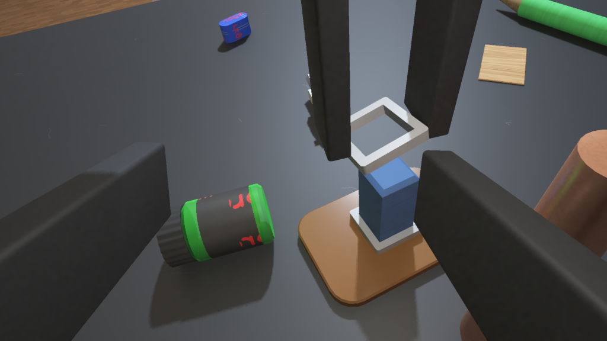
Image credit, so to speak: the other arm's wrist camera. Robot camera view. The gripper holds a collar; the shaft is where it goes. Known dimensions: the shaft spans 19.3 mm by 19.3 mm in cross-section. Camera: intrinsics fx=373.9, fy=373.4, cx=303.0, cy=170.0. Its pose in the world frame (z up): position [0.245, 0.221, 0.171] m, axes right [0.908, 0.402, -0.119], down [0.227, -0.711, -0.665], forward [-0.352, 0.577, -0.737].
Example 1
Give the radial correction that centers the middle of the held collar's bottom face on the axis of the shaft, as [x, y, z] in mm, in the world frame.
[3.3, 9.1, 0.0]
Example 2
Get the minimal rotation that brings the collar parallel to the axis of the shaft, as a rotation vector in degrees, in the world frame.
[-2, 11, 0]
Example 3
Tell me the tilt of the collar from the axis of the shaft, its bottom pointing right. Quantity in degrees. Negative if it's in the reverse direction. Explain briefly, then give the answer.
Bottom at [377, 138]
10 mm back along its center line: [372, 117]
If it were straight, that would be at [377, 117]
The difference has a component of 5.7 px left
At about 2.89 px/mm, that's 5.7 / 2.89 = 2.0 mm
Its top leans asin(2.0 / 10) = 12° that way, so its bottom points right
Final answer: 12
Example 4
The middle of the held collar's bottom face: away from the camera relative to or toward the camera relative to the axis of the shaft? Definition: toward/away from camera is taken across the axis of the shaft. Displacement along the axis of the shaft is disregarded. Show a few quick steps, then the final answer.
Bottom at [377, 138], shaft at [389, 170]
Gap along the axis ≈ 26.8 mm
Pushed straight on, it lands at [375, 184]
Its miss has a component of 14.2 px toward the camera
Scale that way ≈ 1.77 px/mm
Offset = 14.2 / 1.77 = 8.0 mm
Final answer: Toward
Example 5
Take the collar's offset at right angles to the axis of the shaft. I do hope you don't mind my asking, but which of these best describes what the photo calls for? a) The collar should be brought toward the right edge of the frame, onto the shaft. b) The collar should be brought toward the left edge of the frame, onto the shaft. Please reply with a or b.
a
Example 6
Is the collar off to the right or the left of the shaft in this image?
The left
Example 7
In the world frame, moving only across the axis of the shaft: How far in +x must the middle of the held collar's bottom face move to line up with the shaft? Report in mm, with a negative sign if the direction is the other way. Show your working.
Move right ≈ 5.3 mm, along [0.97, 0.23, 0.00]
Move away from the camera ≈ 8.1 mm, along [-0.23, 0.97, 0.00]
x: 5.3 × 0.97 + 8.1 × -0.23 = 3.3 mm
Final answer: 3.3
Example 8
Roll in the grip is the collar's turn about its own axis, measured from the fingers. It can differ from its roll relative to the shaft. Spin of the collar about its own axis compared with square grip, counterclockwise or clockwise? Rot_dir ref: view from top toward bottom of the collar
Counterclockwise
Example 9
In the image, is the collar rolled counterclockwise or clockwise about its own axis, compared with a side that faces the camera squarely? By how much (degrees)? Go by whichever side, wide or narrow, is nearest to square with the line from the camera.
Counterclockwise, 24°
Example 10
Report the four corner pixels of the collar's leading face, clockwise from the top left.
[329, 137], [387, 105], [431, 138], [364, 176]
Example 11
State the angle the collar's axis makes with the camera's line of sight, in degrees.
49°
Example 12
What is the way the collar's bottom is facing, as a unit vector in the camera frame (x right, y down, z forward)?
[0.31, 0.67, 0.67]
